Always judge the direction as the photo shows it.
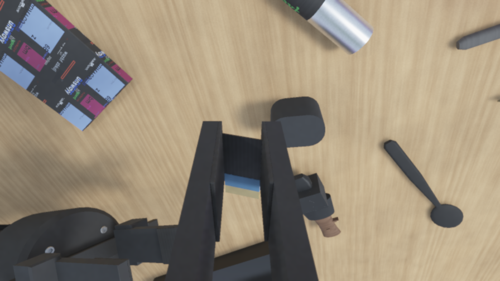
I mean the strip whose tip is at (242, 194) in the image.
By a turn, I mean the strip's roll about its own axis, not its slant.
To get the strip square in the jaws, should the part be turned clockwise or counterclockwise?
Counterclockwise

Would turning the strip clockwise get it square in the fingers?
No
